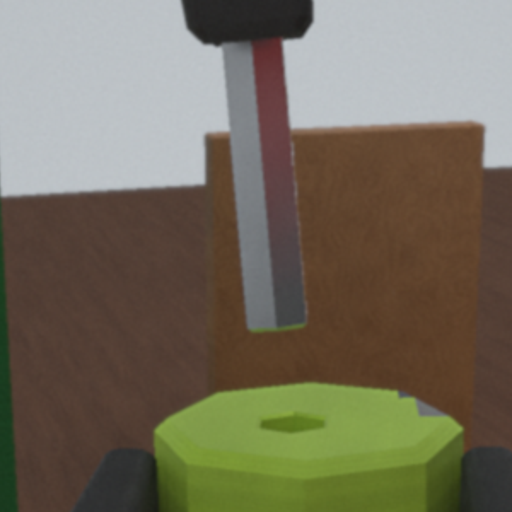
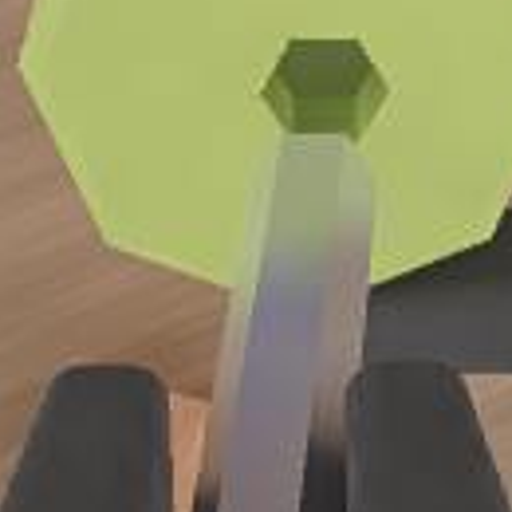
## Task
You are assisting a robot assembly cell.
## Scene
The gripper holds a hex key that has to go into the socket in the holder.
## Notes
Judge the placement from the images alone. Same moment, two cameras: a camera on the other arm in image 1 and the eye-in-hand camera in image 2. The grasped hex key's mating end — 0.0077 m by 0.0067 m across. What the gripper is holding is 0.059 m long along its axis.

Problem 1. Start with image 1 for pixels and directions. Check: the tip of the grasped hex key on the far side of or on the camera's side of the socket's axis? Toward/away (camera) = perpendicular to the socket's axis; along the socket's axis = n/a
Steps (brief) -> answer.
Image 1: tip at (278, 327), socket at (292, 422)
Image 2: tip at (315, 179), socket at (325, 94)
Let g be the gap along the axis, d the offset away from image 1's camera, and s the offset to the right in image 1
s ≈ -1.4 mm
In image 1 it looks 10.8 mm out along the axis: 0.96 g + 0.27 d = 10.8
In image 2 it looks -0.7 mm across the axis (right is positive): -1.0 d - 0.03 s = -0.7
Solving: g = 11.0 mm, d = 0.7 mm
Final answer: Far side
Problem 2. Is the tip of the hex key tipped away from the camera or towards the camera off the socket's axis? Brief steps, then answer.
If it were straight, the hex key would be seen about 78° from end-on
It's seen about 83° from end-on
Its back end leans 83 - 78 = 5° away from the camera, so its tip points towards the camera
Final answer: Towards
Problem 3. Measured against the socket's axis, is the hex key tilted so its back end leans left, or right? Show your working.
Tip at (278, 327)
30 mm back along its center line: (254, 62)
If it were straight, that would be at (274, 60)
The difference has a component of 19.7 px left
At about 9.01 px/mm, that's 19.7 / 9.01 = 2.2 mm
Its back end leans asin(2.2 / 30) = 4° that way, so its tip points right
Final answer: Left
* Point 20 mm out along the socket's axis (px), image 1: (289, 250)
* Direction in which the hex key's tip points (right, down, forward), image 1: [0.08, 0.99, 0.10]
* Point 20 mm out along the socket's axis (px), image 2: (328, 214)
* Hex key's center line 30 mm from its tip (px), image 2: (278, 436)
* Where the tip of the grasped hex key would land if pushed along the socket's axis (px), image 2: (314, 115)
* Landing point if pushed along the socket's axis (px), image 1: (279, 420)
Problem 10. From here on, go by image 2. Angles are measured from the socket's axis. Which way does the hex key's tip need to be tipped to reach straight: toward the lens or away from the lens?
Away from the lens, by 4°.
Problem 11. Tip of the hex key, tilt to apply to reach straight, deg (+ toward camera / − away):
-4°
